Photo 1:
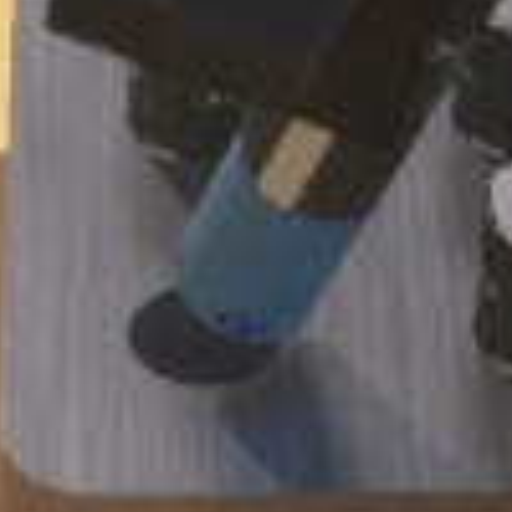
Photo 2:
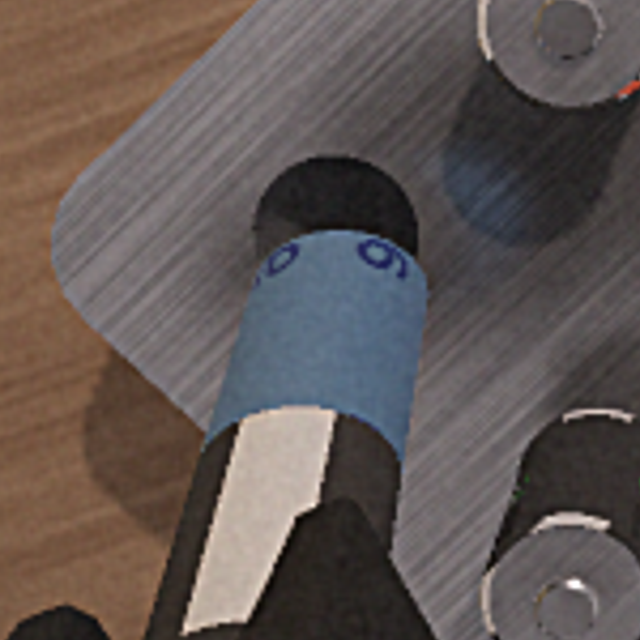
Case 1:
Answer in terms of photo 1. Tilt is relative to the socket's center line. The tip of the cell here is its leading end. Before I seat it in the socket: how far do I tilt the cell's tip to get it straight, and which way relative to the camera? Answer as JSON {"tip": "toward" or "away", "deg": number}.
{"tip": "toward", "deg": 8}
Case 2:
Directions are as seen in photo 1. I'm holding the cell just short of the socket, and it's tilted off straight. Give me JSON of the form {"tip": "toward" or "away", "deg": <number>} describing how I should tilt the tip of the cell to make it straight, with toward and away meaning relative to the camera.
{"tip": "toward", "deg": 8}
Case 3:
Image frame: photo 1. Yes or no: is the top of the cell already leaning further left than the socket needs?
no
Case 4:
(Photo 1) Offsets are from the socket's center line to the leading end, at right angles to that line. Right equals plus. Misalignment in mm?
3.6 mm
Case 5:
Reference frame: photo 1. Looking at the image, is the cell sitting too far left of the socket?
No
